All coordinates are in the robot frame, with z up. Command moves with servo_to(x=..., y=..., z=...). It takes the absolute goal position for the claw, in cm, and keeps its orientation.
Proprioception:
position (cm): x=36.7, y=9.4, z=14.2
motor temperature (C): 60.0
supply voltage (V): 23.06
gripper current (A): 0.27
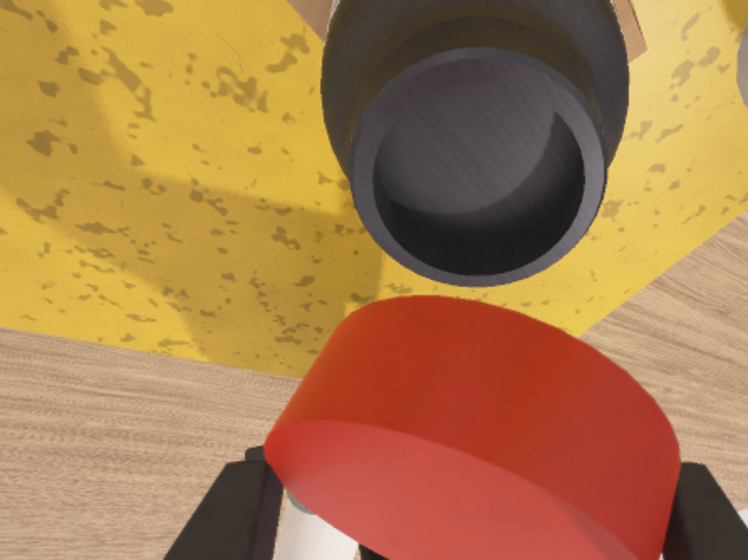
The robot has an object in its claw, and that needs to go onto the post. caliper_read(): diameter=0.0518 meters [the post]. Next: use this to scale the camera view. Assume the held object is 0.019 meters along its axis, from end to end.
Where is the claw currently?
x=36.7, y=9.4, z=14.2
